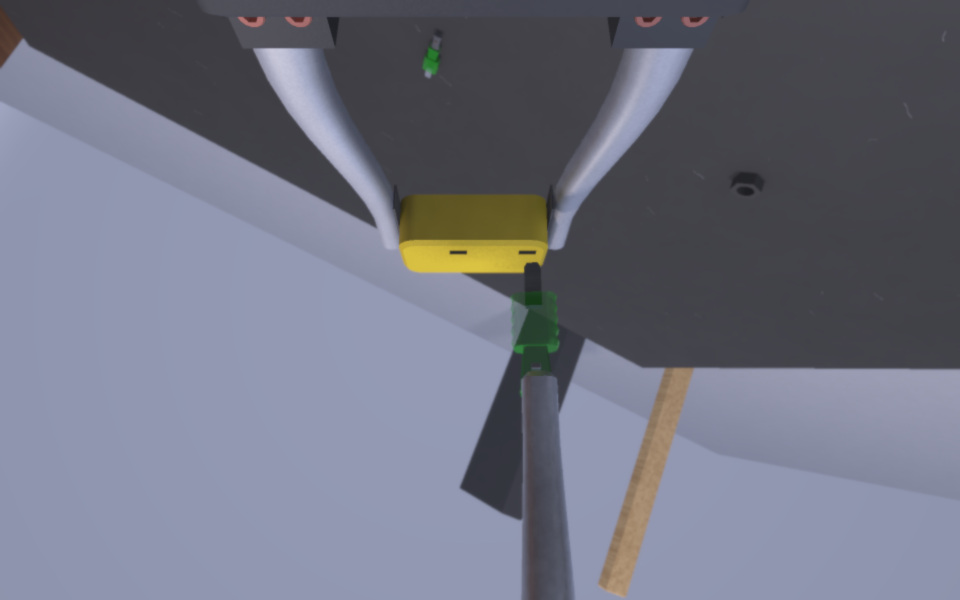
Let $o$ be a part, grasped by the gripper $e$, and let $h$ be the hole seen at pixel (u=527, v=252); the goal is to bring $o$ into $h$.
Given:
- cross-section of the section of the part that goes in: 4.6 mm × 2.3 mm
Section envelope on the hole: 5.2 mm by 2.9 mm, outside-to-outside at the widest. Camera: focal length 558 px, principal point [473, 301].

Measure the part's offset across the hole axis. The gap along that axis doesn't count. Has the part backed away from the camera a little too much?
No
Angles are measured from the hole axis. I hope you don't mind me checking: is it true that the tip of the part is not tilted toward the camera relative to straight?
Yes
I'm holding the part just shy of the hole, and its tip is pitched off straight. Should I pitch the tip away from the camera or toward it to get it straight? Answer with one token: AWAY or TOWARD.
TOWARD
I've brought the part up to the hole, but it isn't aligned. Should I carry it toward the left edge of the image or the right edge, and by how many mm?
The left edge, 1.3 mm
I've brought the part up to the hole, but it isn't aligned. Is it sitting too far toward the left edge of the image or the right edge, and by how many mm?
The right edge, 1.3 mm
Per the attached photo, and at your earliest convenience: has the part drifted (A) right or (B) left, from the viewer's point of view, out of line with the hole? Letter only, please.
A
